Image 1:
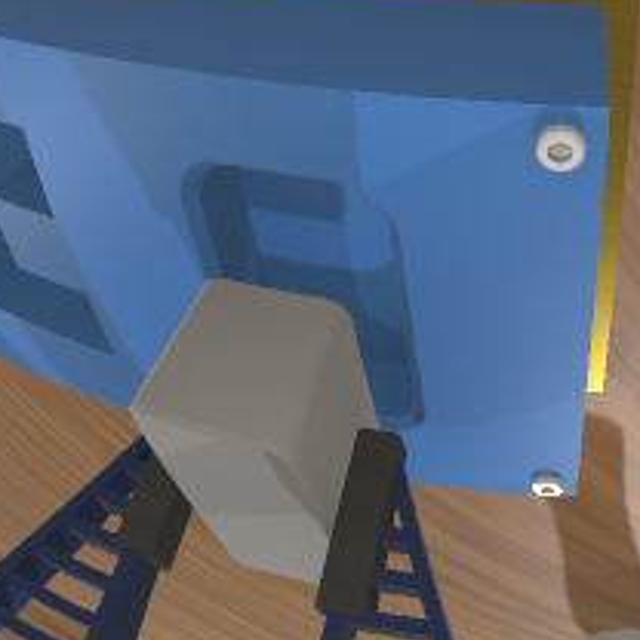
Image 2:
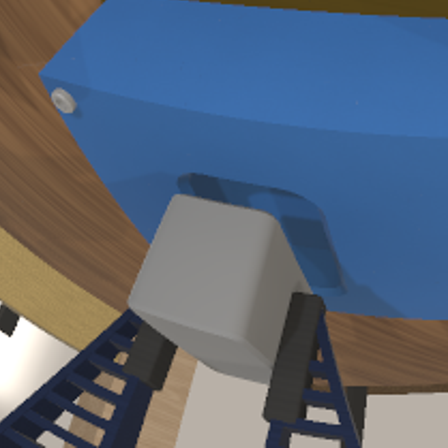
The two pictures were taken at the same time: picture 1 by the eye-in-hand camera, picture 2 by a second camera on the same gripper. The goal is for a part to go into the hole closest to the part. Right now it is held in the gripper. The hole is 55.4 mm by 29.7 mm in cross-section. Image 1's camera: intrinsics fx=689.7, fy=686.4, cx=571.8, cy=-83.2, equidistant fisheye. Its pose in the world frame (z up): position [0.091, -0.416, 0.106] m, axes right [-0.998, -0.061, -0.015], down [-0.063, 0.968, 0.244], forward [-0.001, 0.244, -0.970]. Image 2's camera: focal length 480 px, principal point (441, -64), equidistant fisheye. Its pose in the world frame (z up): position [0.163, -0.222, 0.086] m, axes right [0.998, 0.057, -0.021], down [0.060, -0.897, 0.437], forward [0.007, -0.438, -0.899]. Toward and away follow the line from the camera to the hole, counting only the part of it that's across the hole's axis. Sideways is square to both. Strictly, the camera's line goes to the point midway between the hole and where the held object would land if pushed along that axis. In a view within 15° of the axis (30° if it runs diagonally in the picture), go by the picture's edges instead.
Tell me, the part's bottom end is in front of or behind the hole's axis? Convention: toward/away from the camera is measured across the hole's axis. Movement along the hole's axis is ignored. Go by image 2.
in front
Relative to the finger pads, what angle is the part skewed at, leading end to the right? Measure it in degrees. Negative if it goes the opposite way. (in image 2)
0
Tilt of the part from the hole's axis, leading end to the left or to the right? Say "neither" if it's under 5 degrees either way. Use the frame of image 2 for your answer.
neither
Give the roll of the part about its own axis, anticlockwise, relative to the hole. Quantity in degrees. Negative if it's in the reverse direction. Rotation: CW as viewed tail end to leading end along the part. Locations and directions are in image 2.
+1
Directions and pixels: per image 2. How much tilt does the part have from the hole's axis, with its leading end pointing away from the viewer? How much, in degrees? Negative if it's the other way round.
0
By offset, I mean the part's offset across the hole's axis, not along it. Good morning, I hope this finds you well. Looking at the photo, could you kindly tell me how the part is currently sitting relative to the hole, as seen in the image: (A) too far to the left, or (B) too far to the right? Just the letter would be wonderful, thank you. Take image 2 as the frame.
A
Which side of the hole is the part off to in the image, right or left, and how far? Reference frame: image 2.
Left, 3.2 mm
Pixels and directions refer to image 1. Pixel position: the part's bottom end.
(306, 388)
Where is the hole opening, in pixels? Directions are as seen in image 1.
(308, 320)
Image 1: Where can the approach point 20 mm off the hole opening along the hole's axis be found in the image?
(266, 417)
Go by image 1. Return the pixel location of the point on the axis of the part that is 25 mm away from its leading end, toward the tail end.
(257, 516)
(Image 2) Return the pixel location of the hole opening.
(269, 248)
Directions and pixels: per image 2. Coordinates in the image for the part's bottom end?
(252, 256)
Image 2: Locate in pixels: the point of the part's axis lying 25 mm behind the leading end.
(224, 356)
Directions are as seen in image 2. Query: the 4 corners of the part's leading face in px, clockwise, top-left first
(174, 191), (272, 211), (315, 300), (239, 286)
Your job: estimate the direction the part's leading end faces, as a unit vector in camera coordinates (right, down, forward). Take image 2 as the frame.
[0.02, -0.44, 0.90]
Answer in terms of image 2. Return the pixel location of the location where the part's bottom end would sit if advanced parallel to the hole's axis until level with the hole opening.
(260, 230)
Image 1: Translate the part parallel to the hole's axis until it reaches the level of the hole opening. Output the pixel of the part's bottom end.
(318, 356)
